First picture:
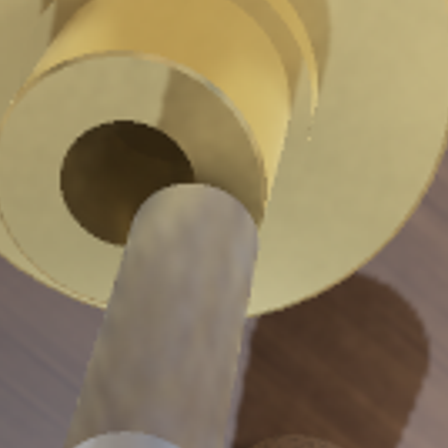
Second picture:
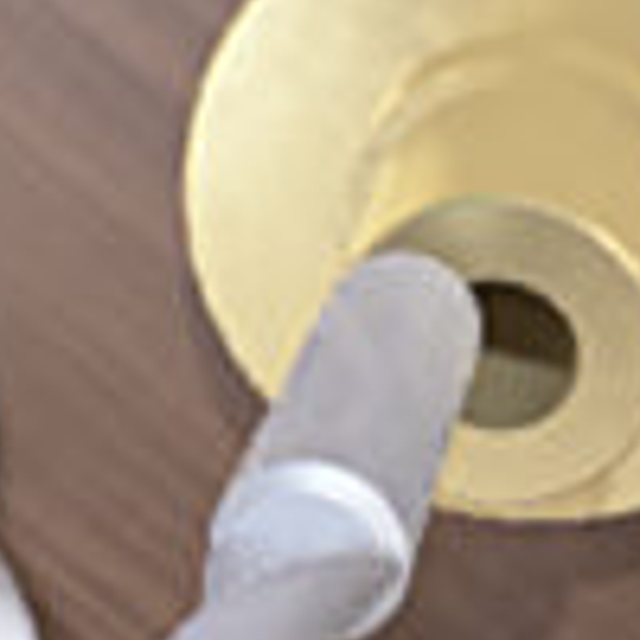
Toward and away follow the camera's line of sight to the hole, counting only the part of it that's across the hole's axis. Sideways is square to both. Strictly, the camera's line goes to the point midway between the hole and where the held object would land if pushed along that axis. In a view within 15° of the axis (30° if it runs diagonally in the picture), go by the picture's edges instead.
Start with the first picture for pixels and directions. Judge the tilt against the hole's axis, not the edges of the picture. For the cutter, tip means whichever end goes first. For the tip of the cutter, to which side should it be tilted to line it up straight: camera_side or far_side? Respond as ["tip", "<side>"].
["tip", "far_side"]

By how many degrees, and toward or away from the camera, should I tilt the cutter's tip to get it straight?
5 degrees, away from the camera.

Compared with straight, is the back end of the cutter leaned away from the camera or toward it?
Away from the camera

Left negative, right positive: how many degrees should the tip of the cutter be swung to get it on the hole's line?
3°

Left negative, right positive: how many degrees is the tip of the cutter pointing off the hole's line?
-3°

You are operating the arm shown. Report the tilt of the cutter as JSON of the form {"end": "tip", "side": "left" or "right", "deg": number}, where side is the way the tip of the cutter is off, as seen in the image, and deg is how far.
{"end": "tip", "side": "left", "deg": 3}

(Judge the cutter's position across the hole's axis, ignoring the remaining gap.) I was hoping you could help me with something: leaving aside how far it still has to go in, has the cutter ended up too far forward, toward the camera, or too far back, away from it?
back

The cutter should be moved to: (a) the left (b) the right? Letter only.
a

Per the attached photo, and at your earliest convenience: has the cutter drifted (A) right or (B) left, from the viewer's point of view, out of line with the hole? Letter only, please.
A
